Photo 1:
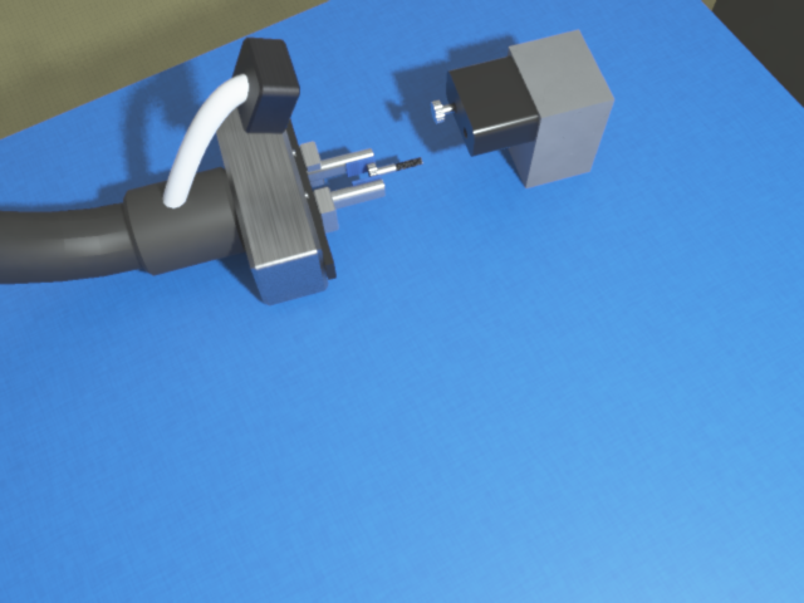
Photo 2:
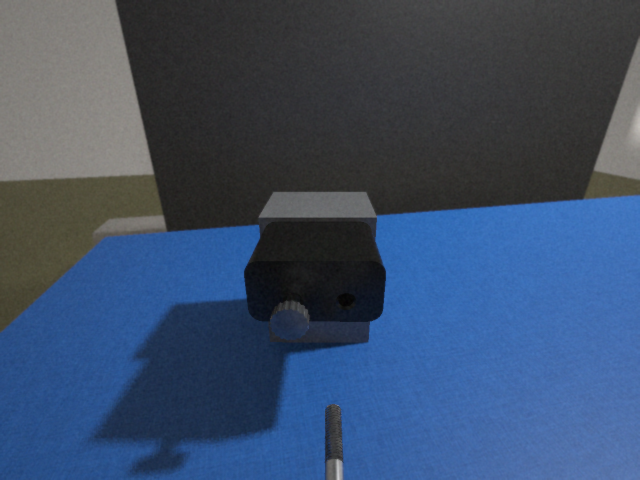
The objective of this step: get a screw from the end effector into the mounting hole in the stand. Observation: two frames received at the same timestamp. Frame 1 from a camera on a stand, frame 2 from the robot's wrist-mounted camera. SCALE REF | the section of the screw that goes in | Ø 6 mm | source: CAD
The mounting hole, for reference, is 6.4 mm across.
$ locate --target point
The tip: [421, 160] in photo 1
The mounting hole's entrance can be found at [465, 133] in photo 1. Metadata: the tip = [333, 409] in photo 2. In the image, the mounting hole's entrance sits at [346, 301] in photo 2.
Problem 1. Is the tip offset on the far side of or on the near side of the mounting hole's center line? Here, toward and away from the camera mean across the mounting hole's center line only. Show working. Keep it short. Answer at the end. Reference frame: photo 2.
Photo 2: tip at [333, 409], mounting hole at [346, 301]
Photo 1: tip at [421, 160], mounting hole at [465, 133]
Let g be the gap along the axis, d the offset away from photo 2's camera, and s the offset to the right in photo 2
s ≈ -7.1 mm
In photo 2 it looks 37.8 mm out along the axis: 0.58 g + 0.82 d + 0.04 s = 37.8
In photo 1 it looks 33.1 mm out along the axis: 0.97 g + 0.19 d - 0.14 s = 33.1
Solving: g = 27.9 mm, d = 26.7 mm
=> far side
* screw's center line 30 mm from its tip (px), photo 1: [379, 171]
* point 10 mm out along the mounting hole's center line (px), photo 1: [450, 136]
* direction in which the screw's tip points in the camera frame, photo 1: [0.96, -0.27, 0.11]
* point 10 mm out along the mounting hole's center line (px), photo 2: [347, 316]
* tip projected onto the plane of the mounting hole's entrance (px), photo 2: [331, 352]
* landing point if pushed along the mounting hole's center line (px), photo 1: [460, 150]
